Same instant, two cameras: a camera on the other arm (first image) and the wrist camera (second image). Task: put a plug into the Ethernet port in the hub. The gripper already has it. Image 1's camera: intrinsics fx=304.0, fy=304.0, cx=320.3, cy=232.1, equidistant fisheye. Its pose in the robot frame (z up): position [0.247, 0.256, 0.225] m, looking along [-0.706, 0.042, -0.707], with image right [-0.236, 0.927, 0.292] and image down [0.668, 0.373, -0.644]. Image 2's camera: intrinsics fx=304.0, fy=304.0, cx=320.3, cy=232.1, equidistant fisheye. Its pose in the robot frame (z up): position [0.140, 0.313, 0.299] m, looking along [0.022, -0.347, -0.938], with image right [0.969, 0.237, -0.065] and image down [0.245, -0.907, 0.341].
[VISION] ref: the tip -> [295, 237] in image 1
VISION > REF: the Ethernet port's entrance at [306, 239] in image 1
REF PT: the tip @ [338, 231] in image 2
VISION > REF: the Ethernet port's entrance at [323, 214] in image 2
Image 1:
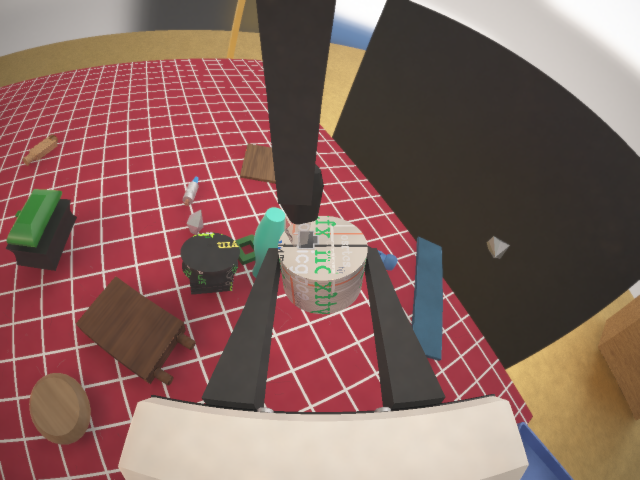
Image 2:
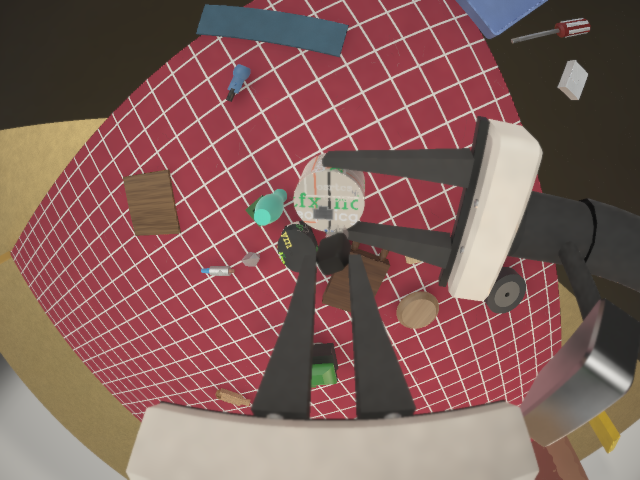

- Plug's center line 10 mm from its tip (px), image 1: [297, 220]
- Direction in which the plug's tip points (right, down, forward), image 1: [-0.15, 0.73, 0.67]
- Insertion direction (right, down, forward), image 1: [0.00, 0.73, 0.69]
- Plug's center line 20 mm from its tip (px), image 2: [334, 248]
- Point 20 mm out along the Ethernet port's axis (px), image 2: [318, 232]
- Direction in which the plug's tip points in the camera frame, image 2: [0.15, -0.47, 0.87]
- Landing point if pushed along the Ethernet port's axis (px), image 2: [339, 220]
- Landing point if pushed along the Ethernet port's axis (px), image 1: [296, 255]

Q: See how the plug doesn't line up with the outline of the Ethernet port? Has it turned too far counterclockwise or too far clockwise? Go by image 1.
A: counterclockwise

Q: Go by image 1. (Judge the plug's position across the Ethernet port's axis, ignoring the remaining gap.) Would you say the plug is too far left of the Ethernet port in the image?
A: Yes

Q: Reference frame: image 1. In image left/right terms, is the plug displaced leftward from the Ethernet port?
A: Yes

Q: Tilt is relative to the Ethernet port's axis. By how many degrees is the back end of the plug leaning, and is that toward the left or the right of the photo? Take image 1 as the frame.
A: 9°, toward the right.

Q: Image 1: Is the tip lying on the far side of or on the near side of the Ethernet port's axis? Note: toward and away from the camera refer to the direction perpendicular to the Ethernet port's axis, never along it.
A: Near side

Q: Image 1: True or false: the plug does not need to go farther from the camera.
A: False

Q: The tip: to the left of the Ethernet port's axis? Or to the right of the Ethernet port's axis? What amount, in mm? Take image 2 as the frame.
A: 11.2 mm right

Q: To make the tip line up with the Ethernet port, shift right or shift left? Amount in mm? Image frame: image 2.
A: 11.2 mm left
